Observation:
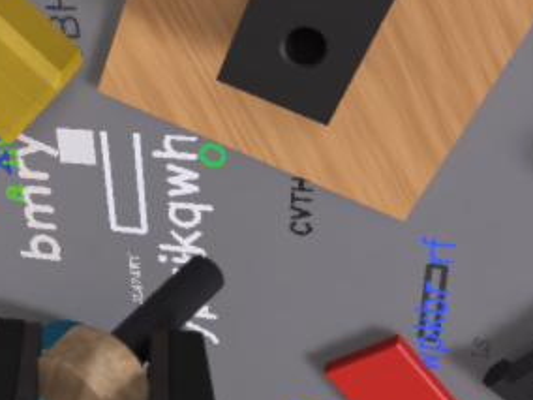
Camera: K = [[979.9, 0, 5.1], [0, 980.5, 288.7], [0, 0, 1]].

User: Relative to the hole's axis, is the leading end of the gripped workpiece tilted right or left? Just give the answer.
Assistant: right

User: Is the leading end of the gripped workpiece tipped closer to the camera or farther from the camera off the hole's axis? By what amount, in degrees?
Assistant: closer, 11°

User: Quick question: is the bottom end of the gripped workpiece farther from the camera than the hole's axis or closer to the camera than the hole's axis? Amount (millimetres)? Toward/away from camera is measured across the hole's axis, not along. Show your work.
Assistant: Leading end at (205, 273), hole at (303, 47)
Gap along the axis ≈ 79.5 mm
Pushed straight in, it lands at (305, 51)
Its miss has a component of 2.6 px farther from the camera
Scale that way ≈ 4.59 px/mm
Offset = 2.6 / 4.59 = 0.6 mm
Answer: farther, 0.6 mm
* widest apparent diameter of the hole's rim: 41 px
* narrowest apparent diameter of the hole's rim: 37 px
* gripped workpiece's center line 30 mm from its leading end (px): (79, 395)
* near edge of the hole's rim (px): (311, 30)
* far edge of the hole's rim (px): (296, 65)
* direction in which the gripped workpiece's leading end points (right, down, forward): [0.67, -0.56, 0.48]
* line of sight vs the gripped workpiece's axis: 52°
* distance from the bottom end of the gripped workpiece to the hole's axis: 0.8 mm
